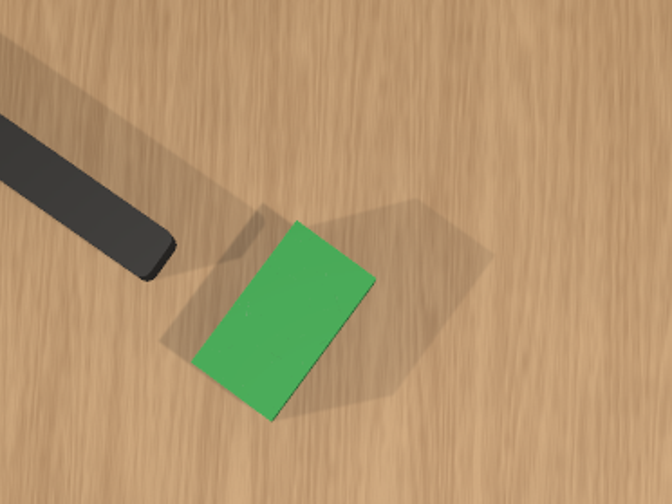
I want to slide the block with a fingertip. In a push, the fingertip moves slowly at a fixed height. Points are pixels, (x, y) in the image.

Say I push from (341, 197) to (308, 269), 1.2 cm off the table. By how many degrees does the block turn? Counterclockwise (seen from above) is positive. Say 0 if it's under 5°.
0
